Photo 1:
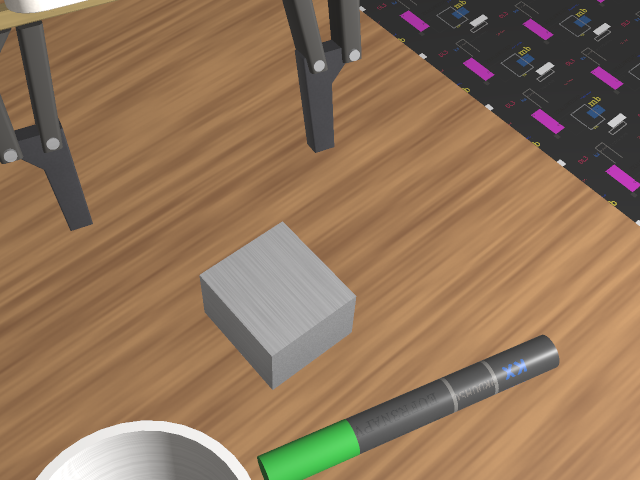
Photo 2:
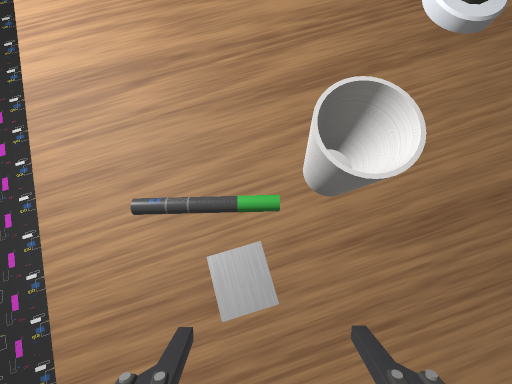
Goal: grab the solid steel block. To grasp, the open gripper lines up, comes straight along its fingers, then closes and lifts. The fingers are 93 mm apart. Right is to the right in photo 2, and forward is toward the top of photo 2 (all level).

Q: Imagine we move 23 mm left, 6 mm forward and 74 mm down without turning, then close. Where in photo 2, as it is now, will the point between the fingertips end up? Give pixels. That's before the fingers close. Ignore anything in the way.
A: (240, 302)

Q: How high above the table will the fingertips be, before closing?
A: 11 mm

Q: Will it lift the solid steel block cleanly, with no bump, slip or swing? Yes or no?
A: Yes
